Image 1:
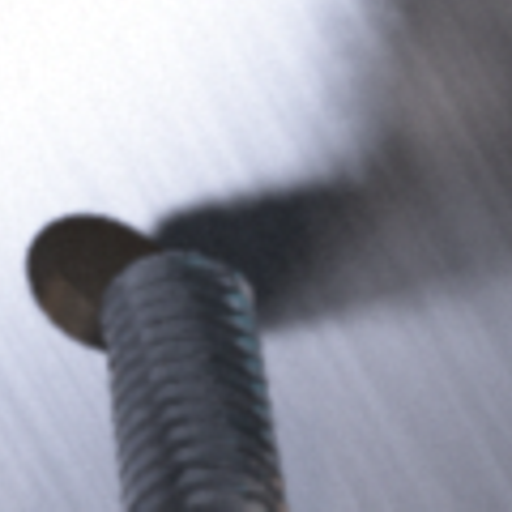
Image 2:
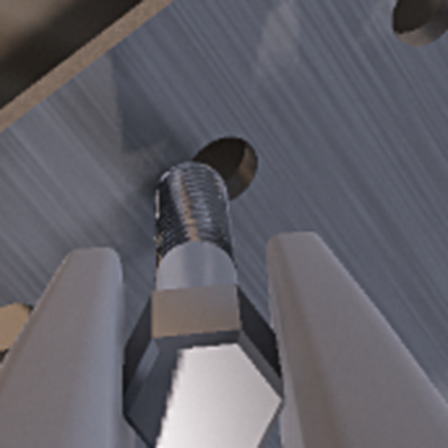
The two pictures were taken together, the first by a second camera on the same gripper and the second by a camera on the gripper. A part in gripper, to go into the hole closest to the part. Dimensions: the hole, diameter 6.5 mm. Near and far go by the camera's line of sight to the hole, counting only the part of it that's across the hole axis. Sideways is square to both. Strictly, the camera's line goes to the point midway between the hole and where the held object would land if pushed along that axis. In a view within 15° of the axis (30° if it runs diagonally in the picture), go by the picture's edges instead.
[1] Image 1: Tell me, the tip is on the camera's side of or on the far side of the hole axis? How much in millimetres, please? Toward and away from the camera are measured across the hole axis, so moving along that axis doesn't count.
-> 2 mm to the camera's side
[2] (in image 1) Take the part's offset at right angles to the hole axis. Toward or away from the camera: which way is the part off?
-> Toward the camera
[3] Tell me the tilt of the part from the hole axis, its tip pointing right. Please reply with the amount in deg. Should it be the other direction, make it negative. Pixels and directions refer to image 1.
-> -22
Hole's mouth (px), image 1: (103, 284)
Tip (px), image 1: (177, 307)
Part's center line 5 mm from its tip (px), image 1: (191, 412)
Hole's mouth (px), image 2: (222, 171)
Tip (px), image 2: (191, 194)
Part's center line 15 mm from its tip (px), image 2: (197, 293)
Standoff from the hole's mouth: 1 mm
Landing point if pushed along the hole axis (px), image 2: (185, 186)
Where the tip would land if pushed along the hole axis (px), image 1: (185, 288)
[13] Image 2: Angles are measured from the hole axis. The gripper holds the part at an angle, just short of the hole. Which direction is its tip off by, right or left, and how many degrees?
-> Right, 13 degrees
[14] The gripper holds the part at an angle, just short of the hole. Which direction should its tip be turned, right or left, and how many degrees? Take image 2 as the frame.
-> Left, 13 degrees
